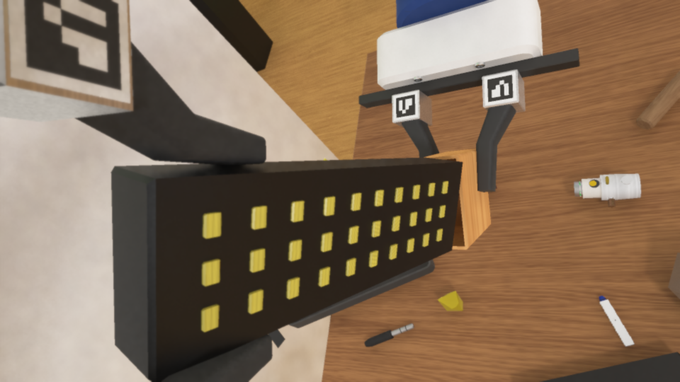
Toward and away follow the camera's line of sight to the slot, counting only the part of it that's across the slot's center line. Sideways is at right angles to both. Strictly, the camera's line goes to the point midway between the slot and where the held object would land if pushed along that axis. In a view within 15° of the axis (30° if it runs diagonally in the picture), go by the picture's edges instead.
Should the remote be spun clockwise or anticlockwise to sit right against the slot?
anticlockwise
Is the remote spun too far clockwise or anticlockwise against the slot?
clockwise
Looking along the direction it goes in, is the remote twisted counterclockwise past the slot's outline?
No.
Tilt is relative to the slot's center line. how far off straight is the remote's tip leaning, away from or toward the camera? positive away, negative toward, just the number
-4°
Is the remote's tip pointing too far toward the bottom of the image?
Yes
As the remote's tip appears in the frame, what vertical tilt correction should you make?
Tip tilted up
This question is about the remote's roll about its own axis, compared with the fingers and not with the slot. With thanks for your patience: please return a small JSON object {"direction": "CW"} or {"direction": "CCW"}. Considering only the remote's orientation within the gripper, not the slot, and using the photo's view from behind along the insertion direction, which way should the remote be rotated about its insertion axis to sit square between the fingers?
{"direction": "CCW"}
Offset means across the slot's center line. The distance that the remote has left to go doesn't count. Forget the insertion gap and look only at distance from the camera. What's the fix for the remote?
Move it away from the camera.
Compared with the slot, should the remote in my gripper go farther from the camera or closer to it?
It should go farther from the camera.
